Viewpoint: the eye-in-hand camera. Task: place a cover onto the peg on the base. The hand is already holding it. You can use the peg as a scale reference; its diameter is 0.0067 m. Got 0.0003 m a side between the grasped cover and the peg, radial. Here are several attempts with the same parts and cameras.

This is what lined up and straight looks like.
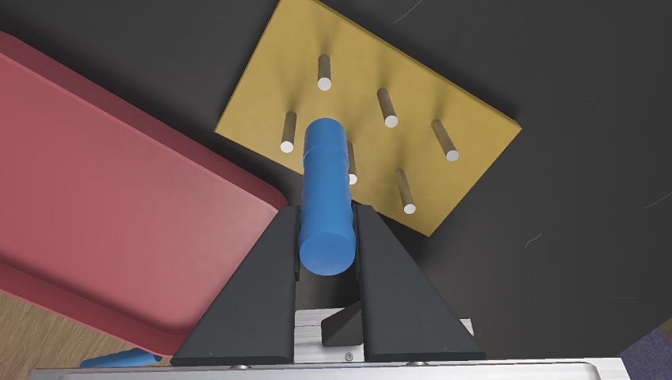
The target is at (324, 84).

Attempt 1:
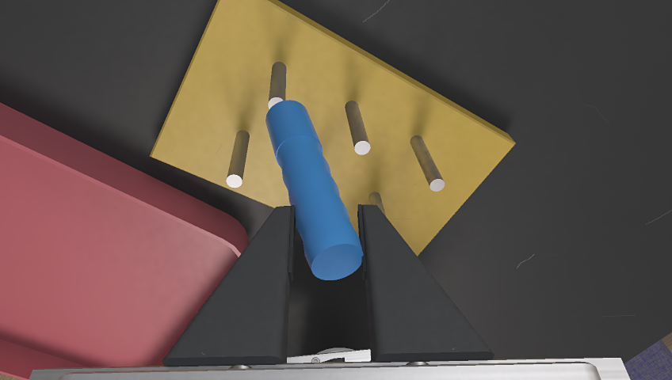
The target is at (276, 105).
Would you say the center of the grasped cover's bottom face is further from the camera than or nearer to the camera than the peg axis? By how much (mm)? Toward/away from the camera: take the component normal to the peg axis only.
0.7 mm nearer
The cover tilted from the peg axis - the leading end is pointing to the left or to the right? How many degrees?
12° left
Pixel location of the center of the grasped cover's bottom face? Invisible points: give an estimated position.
(286, 118)

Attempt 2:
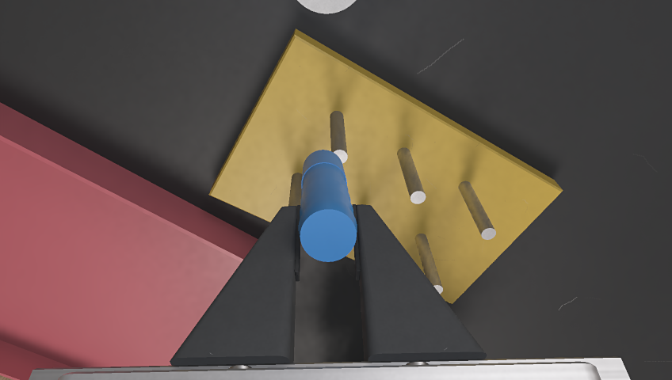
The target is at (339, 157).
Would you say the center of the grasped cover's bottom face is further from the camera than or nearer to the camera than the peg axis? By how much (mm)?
0.3 mm nearer
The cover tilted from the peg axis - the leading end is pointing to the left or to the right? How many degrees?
2° left
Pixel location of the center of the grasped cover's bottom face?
(323, 169)

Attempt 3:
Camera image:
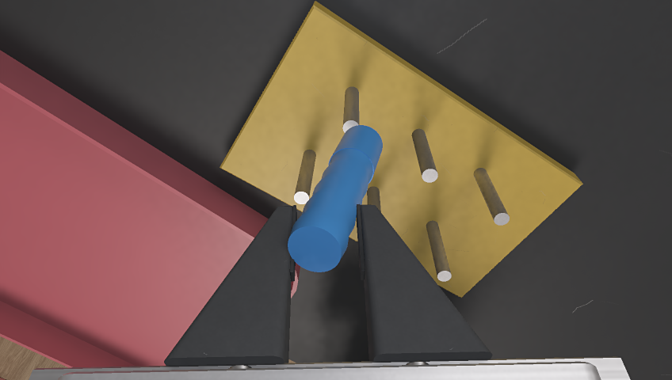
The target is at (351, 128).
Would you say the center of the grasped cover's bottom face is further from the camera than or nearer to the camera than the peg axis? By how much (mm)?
1.4 mm further
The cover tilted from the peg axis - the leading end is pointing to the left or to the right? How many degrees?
11° right
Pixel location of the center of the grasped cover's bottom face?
(362, 144)

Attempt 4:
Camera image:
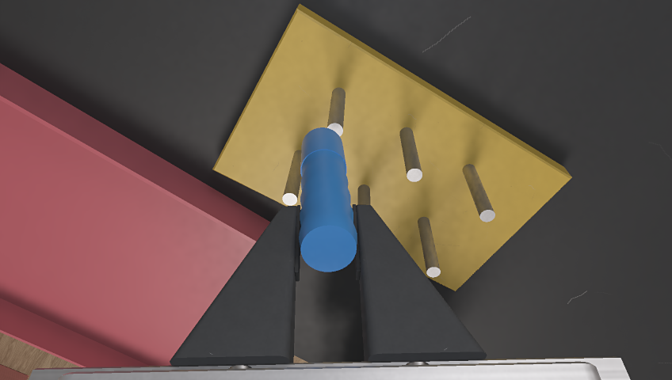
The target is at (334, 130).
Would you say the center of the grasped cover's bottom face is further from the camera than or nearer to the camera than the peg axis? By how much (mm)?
0.7 mm further
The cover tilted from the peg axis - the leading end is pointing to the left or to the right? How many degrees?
5° left
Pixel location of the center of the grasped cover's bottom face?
(322, 146)

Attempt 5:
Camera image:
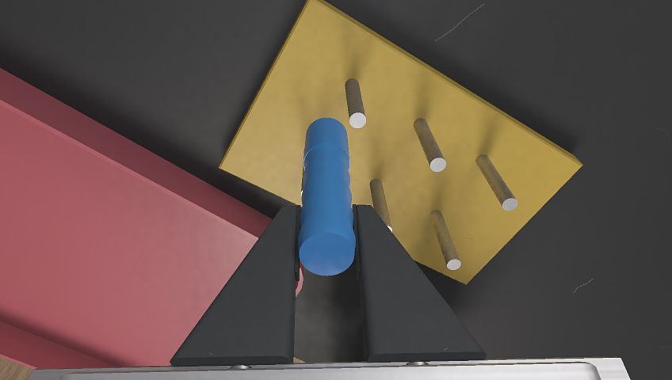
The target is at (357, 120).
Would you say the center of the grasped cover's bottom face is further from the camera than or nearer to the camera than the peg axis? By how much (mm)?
1.2 mm further
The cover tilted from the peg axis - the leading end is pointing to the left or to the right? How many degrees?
1° right
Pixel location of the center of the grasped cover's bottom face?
(326, 136)

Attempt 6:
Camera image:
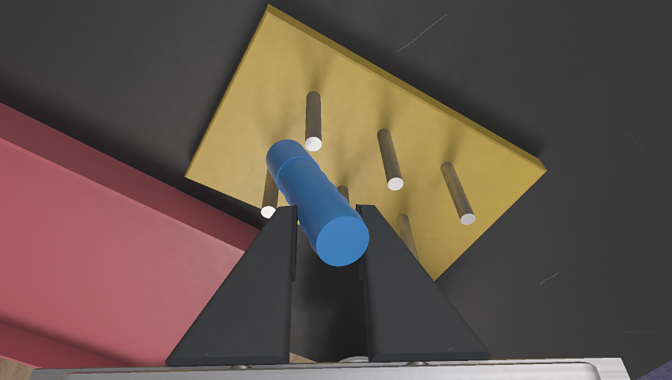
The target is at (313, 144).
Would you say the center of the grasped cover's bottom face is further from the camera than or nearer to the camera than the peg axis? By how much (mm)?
2.7 mm further
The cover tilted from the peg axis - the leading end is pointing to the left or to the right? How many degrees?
14° left
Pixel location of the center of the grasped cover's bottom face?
(286, 159)

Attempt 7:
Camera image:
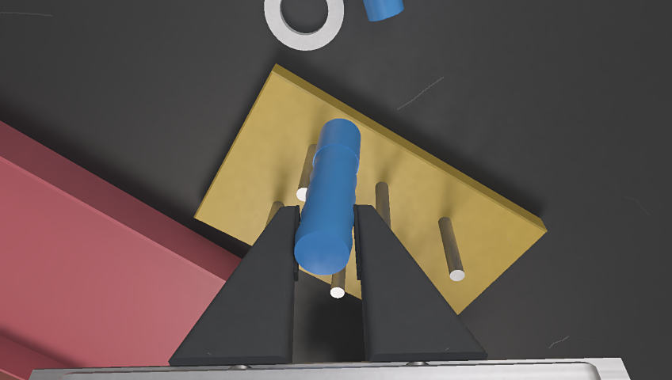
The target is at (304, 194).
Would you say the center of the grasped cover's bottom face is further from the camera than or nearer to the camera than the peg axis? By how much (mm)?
30.5 mm nearer
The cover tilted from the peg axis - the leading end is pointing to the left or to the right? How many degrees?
1° right
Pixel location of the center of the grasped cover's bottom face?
(340, 137)
